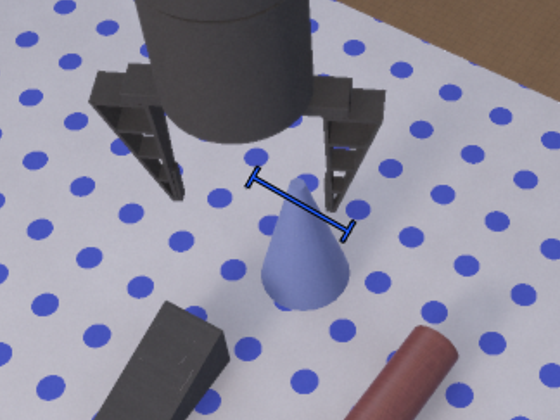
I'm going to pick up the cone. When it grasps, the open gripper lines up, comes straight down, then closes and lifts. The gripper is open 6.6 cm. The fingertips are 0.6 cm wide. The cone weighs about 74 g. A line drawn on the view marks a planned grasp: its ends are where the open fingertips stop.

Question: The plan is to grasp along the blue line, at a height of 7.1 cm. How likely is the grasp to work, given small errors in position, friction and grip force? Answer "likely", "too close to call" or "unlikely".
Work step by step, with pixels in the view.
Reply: Open fingertips: [252, 177] and [347, 231]
Way in: clear.
The fingers overlap it by 1.7 cm from their tips.
Width at the pads: 1.6 cm
Once gripped, the pads press on it about 15° from head-on.
Weight: about 74 g
Center of mass: [303, 249], 0.0 cm horizontally from the middle of where it's gripped
The pads can hold that.
Answer: likely
